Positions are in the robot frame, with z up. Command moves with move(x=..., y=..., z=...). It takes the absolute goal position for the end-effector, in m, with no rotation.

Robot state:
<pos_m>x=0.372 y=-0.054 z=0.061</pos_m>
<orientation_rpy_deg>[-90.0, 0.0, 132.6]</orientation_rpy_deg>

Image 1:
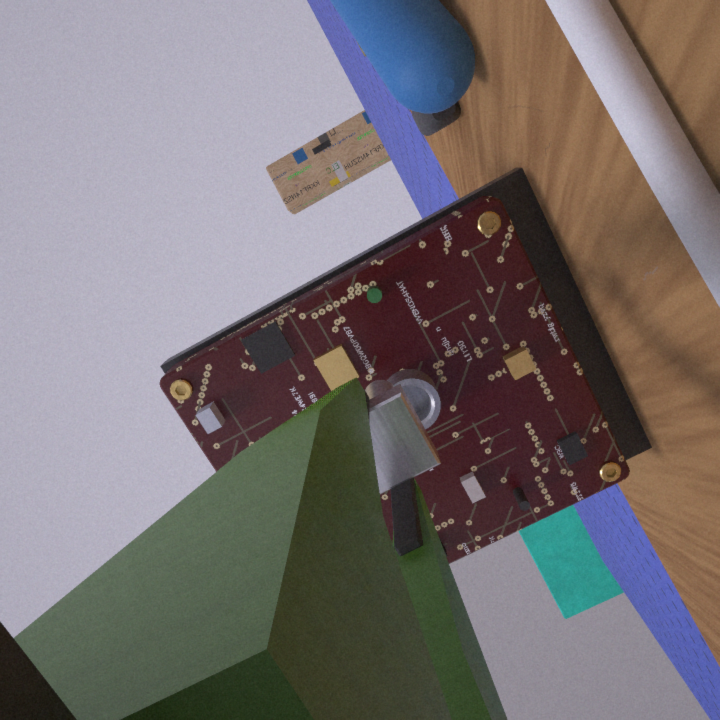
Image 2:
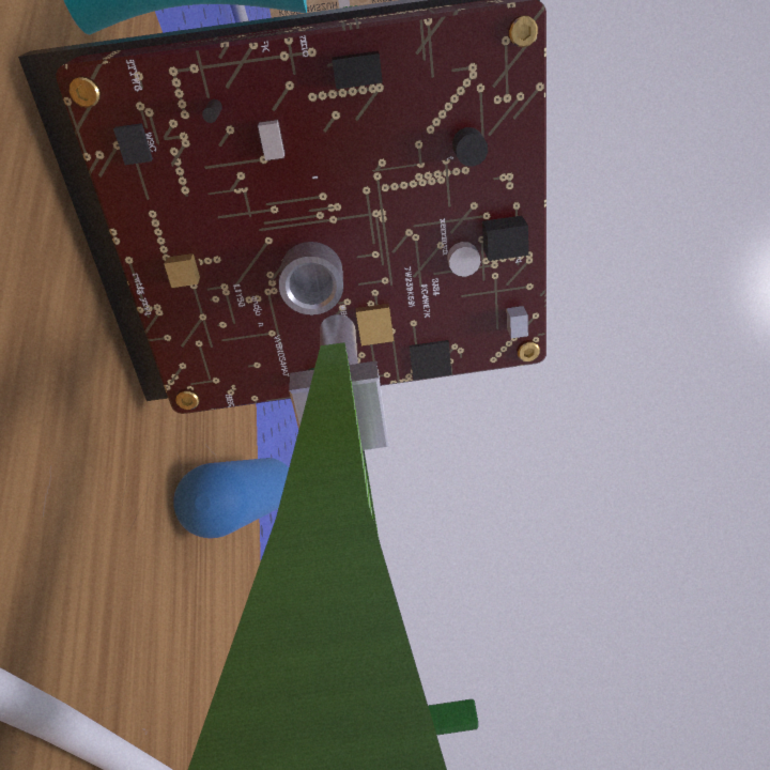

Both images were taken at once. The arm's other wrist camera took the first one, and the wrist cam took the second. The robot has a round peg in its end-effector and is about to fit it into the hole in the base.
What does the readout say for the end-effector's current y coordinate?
-0.054

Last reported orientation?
[-90.0, 0.0, 132.6]
